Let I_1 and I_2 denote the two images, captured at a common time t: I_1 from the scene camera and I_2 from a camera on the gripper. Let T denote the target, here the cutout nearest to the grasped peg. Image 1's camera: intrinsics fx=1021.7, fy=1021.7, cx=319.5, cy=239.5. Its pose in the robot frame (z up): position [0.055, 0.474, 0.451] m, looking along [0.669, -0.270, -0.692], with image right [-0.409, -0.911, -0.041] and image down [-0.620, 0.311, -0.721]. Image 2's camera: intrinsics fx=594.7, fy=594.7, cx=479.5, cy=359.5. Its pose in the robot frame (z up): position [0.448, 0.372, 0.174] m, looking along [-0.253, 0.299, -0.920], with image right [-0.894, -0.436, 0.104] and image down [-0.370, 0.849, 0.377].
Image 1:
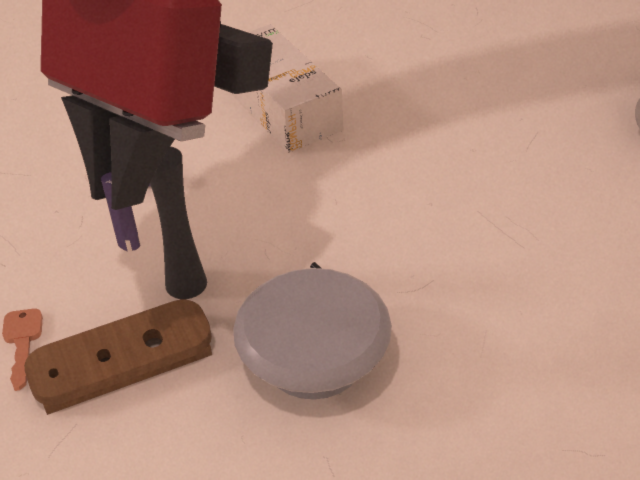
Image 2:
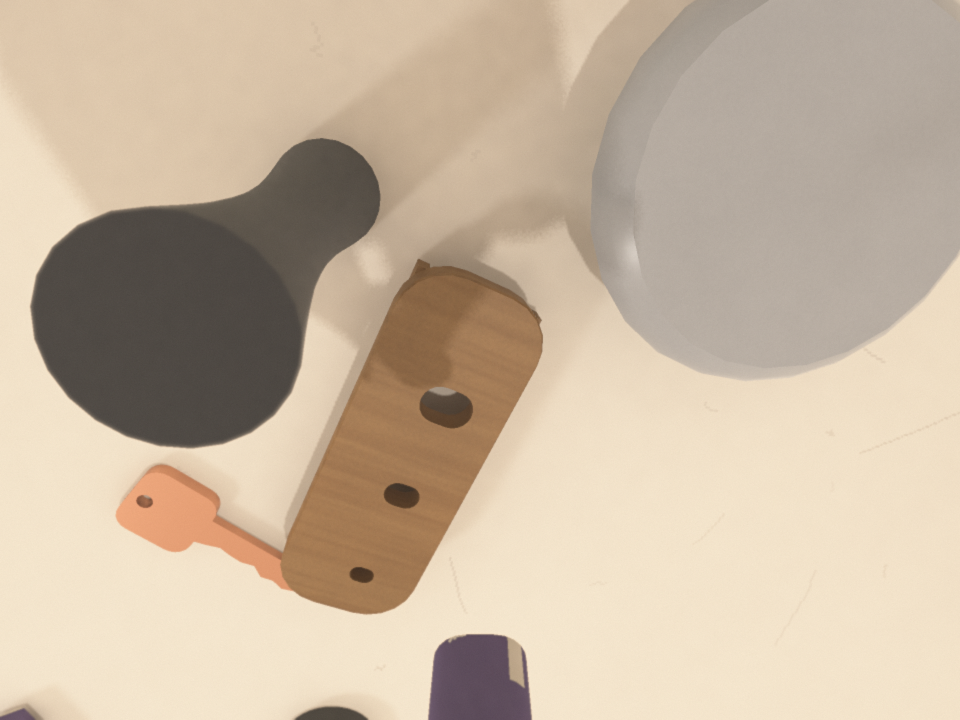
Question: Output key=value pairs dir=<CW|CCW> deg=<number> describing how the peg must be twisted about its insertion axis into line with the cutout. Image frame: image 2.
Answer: dir=CW deg=26
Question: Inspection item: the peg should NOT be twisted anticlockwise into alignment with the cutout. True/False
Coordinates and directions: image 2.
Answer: True
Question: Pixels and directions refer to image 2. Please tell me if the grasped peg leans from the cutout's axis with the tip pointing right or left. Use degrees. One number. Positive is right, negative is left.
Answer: 6
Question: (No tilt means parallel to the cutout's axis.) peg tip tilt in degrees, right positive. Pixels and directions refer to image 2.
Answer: 6
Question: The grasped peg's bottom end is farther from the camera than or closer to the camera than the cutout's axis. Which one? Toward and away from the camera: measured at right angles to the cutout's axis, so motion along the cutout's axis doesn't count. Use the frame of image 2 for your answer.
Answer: farther
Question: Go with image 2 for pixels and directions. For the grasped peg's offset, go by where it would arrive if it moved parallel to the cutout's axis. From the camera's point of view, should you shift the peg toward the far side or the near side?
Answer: The near side
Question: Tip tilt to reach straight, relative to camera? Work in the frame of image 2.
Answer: 4° toward the camera.
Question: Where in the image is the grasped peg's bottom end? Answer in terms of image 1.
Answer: (129, 244)
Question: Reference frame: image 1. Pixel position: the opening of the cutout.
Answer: (152, 338)
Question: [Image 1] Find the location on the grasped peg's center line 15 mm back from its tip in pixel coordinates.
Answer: (122, 219)
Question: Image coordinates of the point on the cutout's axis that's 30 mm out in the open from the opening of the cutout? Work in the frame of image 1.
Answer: (143, 298)
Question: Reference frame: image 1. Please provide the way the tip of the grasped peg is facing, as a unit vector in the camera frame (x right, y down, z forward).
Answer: [0.08, 0.79, 0.60]
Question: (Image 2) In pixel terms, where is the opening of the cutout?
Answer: (446, 407)
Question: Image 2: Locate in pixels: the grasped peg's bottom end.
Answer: (479, 661)
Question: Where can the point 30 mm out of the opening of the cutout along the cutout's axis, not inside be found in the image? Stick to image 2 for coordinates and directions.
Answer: (454, 480)
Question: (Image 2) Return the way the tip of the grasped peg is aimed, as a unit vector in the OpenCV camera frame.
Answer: [0.00, -0.32, 0.95]
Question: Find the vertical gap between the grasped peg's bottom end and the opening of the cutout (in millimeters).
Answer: 69.1
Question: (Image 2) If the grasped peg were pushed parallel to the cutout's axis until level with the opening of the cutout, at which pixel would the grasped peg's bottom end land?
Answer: (449, 412)
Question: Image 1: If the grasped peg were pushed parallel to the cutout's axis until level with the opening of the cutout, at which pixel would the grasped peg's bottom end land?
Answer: (151, 340)
